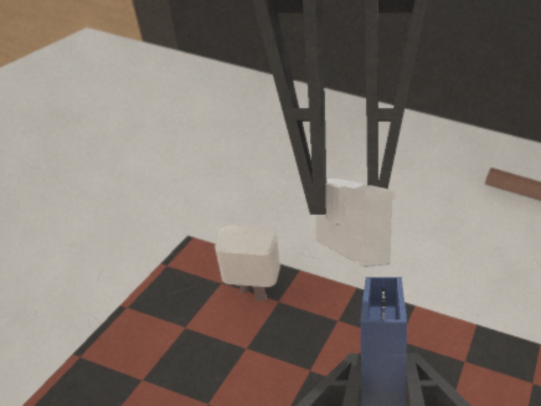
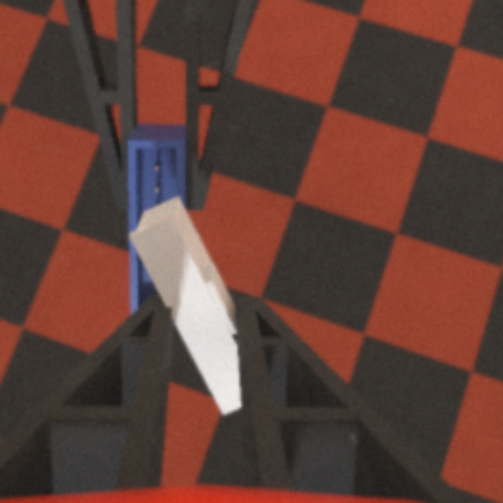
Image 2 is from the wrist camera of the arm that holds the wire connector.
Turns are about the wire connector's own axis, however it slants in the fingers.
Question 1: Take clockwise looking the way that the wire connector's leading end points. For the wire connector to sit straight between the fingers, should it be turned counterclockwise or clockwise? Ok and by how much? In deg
Clockwise, 26.2 deg
